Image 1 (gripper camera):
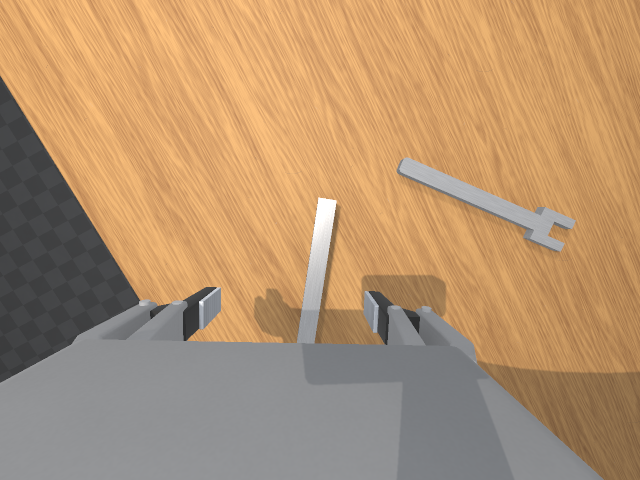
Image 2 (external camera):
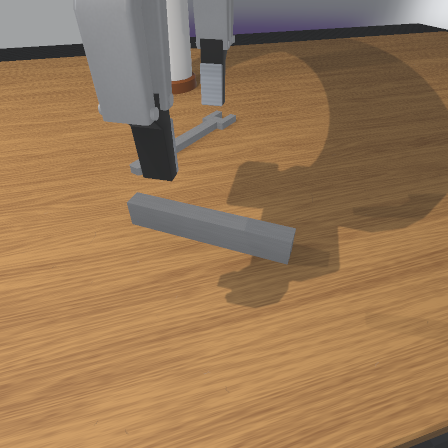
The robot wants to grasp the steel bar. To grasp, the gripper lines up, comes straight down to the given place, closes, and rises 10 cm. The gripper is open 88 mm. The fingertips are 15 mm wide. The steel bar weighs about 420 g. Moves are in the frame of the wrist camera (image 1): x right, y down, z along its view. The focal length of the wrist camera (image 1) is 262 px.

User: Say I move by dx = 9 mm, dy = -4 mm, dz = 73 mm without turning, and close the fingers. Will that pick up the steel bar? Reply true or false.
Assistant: false

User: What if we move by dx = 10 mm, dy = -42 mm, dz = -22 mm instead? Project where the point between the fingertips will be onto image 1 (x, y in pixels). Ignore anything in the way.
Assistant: (307, 231)

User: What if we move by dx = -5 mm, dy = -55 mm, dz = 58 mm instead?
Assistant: (294, 219)

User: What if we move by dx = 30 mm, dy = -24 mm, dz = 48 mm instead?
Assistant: (336, 256)

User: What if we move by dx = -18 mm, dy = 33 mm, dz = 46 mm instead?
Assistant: (276, 328)

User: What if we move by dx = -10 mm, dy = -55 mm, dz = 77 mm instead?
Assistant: (290, 221)

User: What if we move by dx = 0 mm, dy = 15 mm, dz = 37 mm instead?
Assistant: (298, 310)

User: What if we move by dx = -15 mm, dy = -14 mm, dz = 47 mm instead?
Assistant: (280, 269)

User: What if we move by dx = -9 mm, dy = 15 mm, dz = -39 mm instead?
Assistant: (265, 351)
